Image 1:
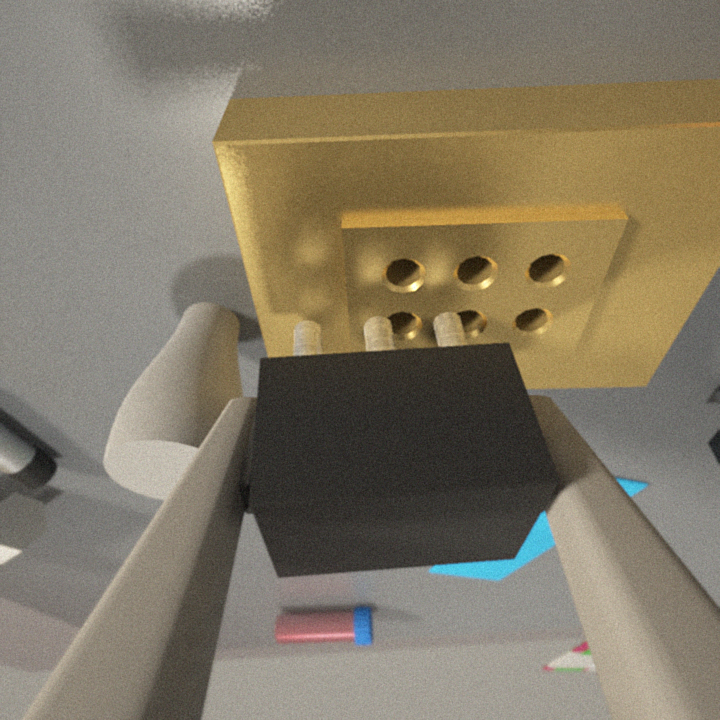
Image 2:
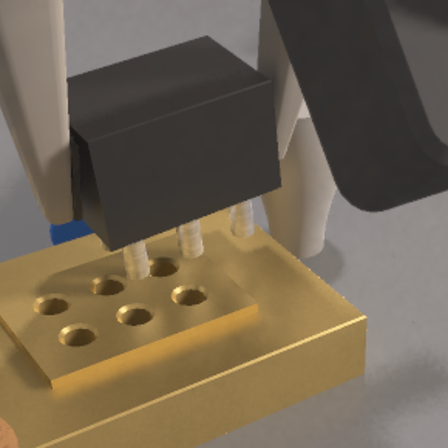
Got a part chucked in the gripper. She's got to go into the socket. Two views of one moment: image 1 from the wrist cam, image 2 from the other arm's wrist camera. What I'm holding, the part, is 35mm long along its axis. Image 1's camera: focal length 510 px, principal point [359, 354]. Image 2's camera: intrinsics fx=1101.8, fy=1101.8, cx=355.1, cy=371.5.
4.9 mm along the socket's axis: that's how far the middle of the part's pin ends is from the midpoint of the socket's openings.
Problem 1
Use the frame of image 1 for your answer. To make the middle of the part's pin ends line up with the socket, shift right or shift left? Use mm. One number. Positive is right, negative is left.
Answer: 18
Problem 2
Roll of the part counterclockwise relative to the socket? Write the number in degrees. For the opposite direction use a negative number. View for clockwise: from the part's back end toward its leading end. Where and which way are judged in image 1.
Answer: -1.5
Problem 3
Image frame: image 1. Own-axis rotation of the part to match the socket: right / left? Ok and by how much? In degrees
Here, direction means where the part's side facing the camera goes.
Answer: left, 1.5 degrees
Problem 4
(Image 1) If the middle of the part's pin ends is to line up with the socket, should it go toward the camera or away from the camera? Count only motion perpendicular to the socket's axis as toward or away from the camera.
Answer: toward
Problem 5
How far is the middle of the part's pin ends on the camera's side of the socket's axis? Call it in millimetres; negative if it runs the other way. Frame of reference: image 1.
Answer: -5
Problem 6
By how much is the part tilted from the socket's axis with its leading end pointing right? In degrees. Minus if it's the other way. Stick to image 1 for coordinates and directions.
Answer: -4.2
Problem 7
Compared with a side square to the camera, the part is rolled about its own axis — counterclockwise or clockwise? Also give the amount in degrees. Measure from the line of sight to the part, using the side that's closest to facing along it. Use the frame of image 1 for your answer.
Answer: clockwise, 5.7 degrees
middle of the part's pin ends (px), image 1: [377, 349]
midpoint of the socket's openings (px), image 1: [471, 300]
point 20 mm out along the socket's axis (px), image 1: [490, 390]
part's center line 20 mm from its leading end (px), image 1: [389, 444]
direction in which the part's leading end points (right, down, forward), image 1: [-0.07, -0.74, 0.67]
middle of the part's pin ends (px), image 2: [178, 238]
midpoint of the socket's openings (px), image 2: [121, 299]
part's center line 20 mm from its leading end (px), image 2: [163, 152]
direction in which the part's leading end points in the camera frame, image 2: [0.03, 0.75, 0.66]
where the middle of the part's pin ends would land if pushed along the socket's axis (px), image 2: [179, 258]
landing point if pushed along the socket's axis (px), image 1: [376, 330]
